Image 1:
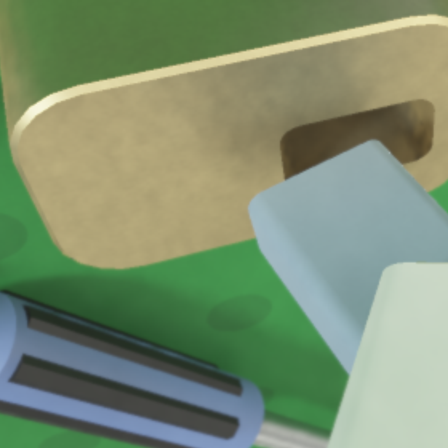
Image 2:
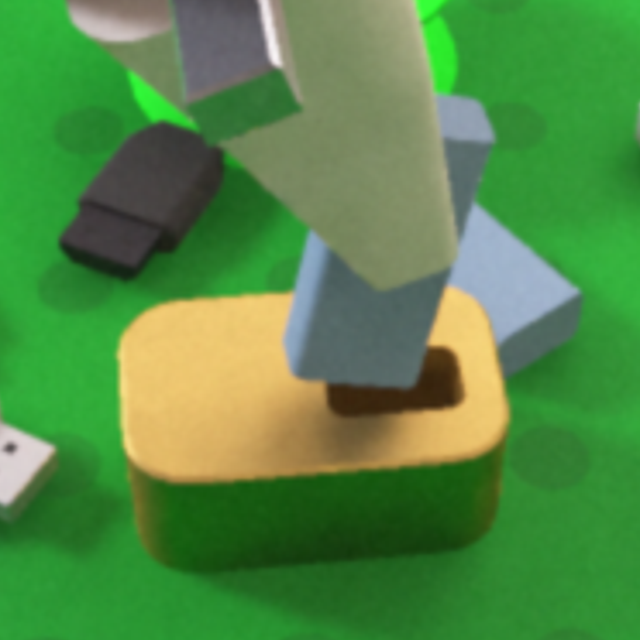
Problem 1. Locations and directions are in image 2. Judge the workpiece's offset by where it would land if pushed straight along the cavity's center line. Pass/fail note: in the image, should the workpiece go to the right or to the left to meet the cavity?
To the right
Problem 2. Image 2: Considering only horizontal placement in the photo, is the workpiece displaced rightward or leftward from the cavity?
It's displaced leftward.
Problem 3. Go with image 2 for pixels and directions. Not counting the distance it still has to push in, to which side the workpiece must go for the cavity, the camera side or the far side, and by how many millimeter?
To the far side, 1.6 mm.
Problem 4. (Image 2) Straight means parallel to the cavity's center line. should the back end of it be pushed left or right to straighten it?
left
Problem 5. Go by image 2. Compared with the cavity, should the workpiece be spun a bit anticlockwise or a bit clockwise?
clockwise
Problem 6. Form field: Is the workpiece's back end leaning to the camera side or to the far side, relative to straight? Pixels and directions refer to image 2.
The back end leans 12.1° to the far side.
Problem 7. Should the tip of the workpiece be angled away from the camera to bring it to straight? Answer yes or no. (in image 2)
yes
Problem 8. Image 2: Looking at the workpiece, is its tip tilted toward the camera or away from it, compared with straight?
toward
